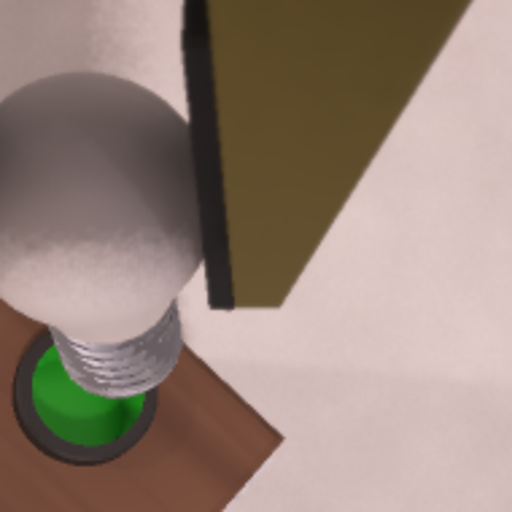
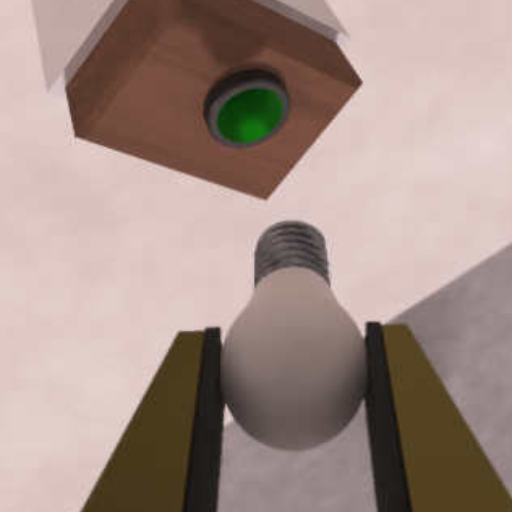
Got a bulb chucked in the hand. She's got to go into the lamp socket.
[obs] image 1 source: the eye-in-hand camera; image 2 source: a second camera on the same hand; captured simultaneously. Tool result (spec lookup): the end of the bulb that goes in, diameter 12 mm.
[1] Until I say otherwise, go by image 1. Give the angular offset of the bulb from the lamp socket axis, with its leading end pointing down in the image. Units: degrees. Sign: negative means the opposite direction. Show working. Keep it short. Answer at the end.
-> Leading end at [120, 343]
30 mm back along its center line: [78, 166]
If it were straight, that would be at [201, 249]
The difference has a component of 79.5 px up in the image
At about 12.68 px/mm, that's 79.5 / 12.68 = 6.3 mm
Its back end leans asin(6.3 / 30) = 12° that way, so its leading end points down in the image
So: 12

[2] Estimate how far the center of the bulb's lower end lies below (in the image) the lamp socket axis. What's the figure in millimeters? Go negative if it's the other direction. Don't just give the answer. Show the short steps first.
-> Leading end at [120, 343], lamp socket at [88, 390]
Gap along the axis ≈ 30.9 mm
Pushed straight in, it lands at [65, 406]
Its miss has a component of 18.0 px down in the image
Scale that way ≈ 8.55 px/mm
Offset = 18.0 / 8.55 = 2.1 mm
So: 2.1

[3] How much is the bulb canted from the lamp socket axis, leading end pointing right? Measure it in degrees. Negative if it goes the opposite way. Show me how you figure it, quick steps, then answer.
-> Leading end at [120, 343]
30 mm back along its center line: [78, 166]
If it were straight, that would be at [201, 249]
The difference has a component of 119.5 px left
At about 13.17 px/mm, that's 119.5 / 13.17 = 9.1 mm
Its back end leans asin(9.1 / 30) = 18° that way, so its leading end points right
So: 18

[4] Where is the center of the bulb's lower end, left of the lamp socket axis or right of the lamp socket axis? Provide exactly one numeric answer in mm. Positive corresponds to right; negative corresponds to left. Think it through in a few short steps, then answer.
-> Leading end at [120, 343], lamp socket at [88, 390]
Gap along the axis ≈ 30.9 mm
Pushed straight in, it lands at [65, 406]
Its miss has a component of 22.3 px left
Scale that way ≈ 8.72 px/mm
Offset = 22.3 / 8.72 = 2.6 mm
So: -2.6
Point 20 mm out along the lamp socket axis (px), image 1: [124, 350]
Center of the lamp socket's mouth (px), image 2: [250, 115]
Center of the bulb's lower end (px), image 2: [291, 248]
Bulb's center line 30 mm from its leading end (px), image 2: [294, 397]
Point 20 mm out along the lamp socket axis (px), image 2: [284, 188]
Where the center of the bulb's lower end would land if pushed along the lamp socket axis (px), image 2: [238, 127]

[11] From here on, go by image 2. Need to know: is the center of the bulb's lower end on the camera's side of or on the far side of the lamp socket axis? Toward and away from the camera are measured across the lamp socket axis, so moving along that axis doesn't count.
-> Far side
